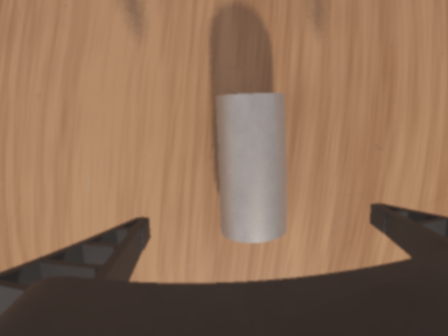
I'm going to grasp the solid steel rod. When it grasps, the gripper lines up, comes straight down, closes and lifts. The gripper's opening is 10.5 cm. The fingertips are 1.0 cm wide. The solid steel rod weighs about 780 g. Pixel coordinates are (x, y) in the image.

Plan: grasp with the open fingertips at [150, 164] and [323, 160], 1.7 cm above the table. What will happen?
It's held firmly, and lifts cleanly.
